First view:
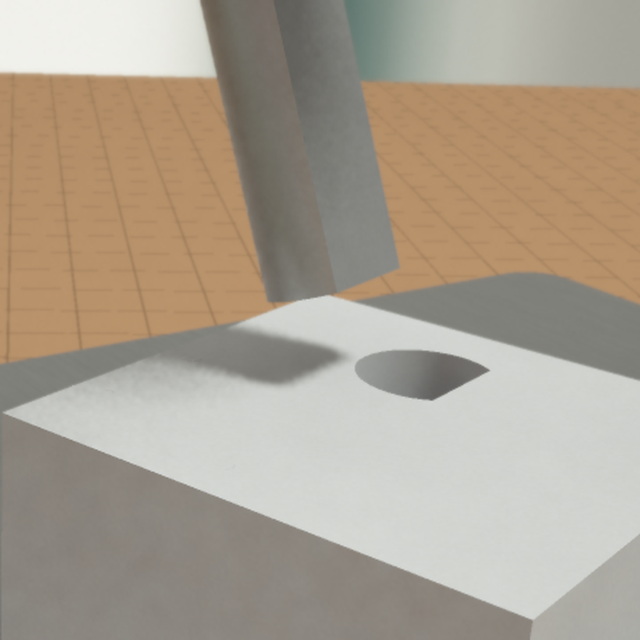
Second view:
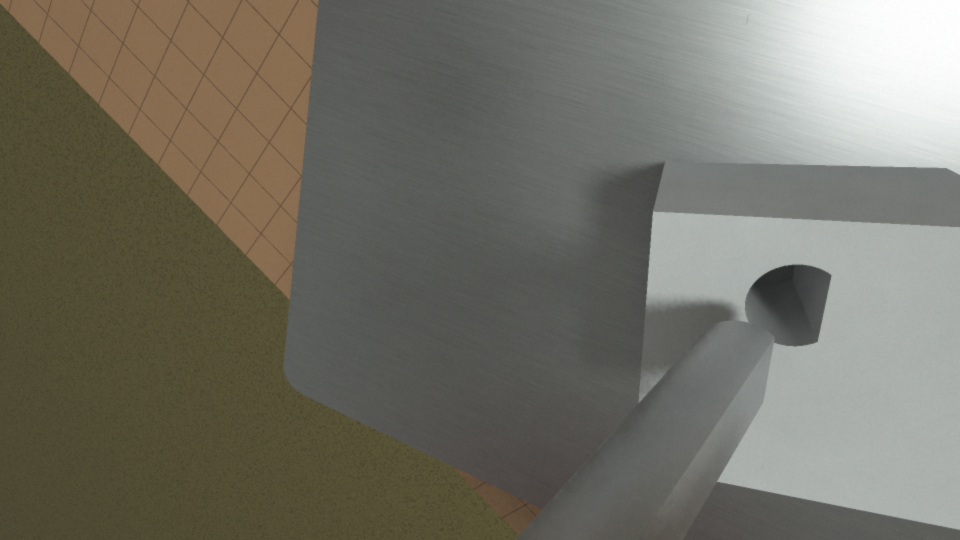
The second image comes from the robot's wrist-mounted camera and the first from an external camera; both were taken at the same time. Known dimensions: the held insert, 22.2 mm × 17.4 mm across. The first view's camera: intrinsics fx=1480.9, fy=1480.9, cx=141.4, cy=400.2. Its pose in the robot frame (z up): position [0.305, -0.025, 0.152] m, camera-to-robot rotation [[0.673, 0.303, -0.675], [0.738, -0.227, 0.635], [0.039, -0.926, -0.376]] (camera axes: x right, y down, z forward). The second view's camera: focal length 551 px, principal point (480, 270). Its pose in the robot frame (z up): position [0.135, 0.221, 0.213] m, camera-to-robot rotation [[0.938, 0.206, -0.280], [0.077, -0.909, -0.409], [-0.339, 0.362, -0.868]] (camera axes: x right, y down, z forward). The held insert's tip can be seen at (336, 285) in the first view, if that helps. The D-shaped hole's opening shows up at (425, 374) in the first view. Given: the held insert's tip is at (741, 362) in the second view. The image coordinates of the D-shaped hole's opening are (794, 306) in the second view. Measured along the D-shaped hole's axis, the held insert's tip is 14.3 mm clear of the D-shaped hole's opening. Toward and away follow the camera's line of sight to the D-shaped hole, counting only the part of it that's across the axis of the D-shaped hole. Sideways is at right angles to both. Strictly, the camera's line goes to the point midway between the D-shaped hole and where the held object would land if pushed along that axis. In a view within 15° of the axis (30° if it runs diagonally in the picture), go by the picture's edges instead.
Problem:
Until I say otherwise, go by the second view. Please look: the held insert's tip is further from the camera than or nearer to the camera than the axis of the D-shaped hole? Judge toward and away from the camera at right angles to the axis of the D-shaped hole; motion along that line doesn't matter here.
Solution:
further
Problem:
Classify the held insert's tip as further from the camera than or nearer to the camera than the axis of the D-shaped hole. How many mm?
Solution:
5.5 mm further
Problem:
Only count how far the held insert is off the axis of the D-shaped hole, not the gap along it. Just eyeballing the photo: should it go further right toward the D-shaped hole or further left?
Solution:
It should go further right.
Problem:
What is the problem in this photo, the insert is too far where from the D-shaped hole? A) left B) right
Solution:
A
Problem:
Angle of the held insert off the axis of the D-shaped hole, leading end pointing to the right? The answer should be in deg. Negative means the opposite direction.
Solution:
+19.2
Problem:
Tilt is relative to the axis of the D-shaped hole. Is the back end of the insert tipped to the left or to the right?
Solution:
left
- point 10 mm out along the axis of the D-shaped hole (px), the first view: (432, 315)
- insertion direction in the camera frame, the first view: [-0.04, 0.93, 0.38]
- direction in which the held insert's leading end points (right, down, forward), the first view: [0.23, 0.96, 0.16]
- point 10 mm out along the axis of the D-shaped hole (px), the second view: (801, 324)
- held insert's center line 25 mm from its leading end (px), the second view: (704, 413)
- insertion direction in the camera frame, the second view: [0.34, -0.36, 0.87]
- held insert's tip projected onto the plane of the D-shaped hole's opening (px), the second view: (737, 335)
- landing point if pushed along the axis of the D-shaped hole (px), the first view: (328, 370)
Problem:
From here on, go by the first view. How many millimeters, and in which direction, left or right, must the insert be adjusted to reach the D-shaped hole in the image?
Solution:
15.5 mm, right
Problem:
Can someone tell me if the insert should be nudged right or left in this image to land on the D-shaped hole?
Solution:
It should be nudged right.
